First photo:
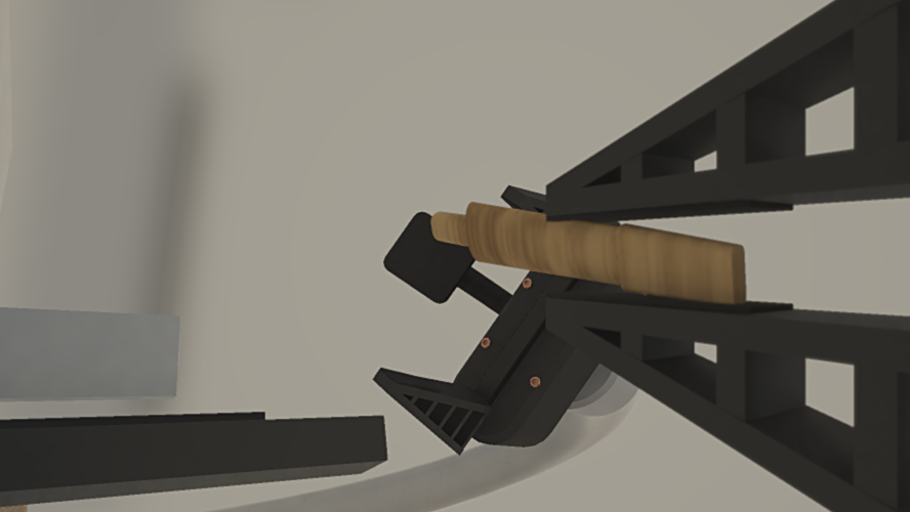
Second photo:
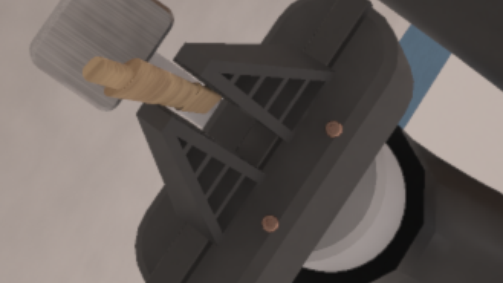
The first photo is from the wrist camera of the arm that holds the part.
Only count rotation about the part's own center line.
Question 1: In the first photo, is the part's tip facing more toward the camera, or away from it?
Away
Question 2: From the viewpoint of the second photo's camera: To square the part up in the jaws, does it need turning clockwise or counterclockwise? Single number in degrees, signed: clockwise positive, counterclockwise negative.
-14
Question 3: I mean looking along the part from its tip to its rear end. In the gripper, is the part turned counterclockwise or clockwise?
Clockwise
